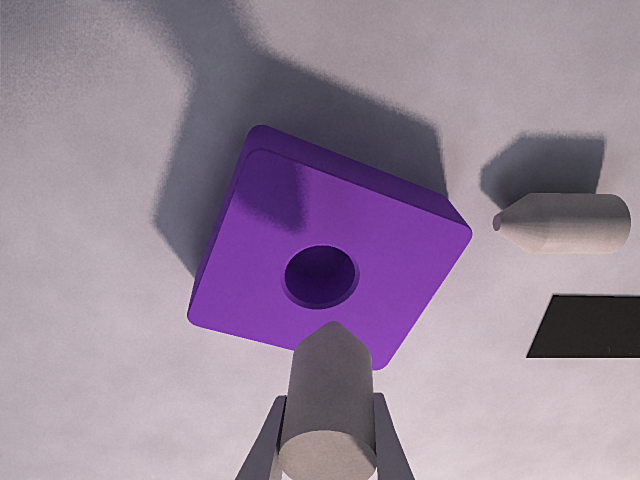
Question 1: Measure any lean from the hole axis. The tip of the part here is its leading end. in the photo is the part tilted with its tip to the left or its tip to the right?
right
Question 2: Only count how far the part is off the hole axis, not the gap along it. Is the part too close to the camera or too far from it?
Too far
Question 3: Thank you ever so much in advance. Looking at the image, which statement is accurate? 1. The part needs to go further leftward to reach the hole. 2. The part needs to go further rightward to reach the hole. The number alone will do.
1
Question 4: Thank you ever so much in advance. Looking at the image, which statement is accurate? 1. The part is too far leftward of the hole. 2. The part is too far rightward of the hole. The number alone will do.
2
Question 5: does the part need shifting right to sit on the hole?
no
